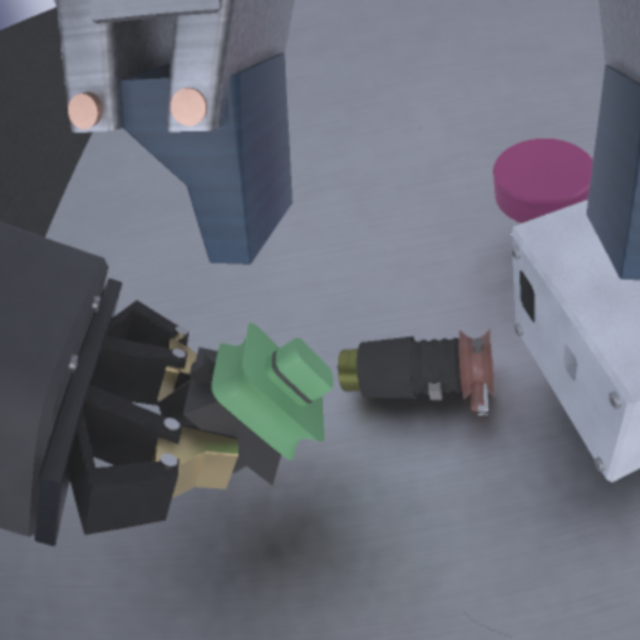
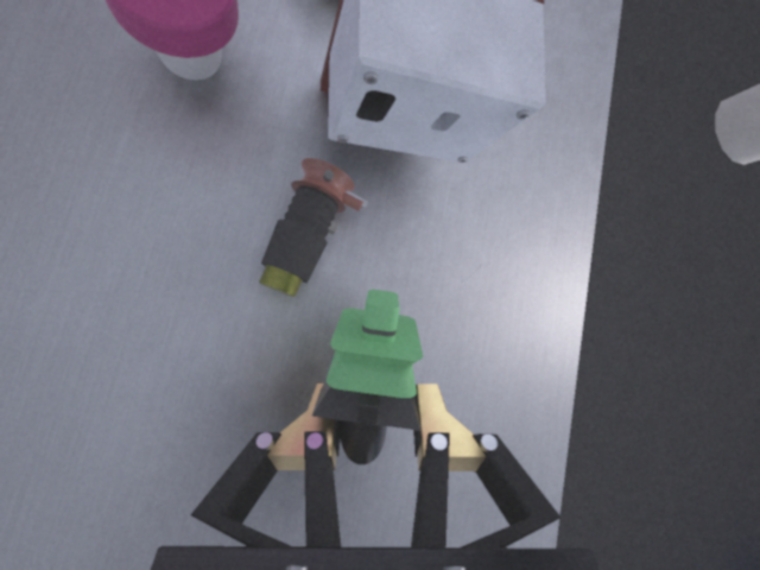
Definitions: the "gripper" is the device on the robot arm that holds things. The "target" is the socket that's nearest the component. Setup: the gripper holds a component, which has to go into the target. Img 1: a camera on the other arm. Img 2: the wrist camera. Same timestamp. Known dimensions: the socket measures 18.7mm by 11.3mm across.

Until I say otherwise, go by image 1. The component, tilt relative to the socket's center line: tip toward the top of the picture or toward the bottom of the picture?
Up
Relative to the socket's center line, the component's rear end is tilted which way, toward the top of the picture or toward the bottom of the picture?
Down
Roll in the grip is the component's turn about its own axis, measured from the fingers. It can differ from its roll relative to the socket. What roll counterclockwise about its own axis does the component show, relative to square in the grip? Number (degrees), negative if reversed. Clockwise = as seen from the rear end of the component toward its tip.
+1.3
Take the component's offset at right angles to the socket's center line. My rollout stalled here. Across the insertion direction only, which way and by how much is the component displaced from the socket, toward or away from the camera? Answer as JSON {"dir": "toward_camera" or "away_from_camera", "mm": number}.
{"dir": "toward_camera", "mm": 7.0}
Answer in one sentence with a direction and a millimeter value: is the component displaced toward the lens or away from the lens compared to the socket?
It is displaced 7.0 mm toward the lens.
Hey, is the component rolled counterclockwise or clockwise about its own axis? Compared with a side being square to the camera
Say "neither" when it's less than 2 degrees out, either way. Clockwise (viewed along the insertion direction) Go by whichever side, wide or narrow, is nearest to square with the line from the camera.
Clockwise
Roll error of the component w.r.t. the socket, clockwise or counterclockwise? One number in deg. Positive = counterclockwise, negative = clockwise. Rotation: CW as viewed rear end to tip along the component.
+18.5
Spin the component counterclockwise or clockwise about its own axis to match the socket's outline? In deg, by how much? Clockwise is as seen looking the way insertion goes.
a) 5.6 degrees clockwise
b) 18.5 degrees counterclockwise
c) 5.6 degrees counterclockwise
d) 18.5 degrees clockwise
d
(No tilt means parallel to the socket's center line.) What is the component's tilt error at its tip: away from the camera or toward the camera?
The tip is off by 17.7° toward the camera.
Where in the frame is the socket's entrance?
x=527, y=296
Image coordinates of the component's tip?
x=315, y=362
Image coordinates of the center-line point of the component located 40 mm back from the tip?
x=221, y=423
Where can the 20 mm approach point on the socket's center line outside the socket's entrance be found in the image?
x=471, y=318
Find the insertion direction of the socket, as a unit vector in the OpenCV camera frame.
[0.92, -0.33, 0.18]
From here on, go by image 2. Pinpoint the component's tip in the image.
x=383, y=297
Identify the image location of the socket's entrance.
x=375, y=107
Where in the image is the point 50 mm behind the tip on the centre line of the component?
x=363, y=425
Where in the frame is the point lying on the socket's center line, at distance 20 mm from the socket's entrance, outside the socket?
x=374, y=160
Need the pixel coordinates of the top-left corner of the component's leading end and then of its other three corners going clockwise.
x=369, y=288, x=397, y=292, x=399, y=308, x=366, y=304
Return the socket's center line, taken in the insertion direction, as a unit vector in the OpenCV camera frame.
[0.01, -1.00, 0.07]
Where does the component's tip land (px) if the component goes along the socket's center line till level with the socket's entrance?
x=384, y=94
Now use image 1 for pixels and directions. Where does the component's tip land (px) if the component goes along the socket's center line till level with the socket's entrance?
x=528, y=282
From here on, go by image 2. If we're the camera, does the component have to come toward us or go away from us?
away from us
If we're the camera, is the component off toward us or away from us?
toward us
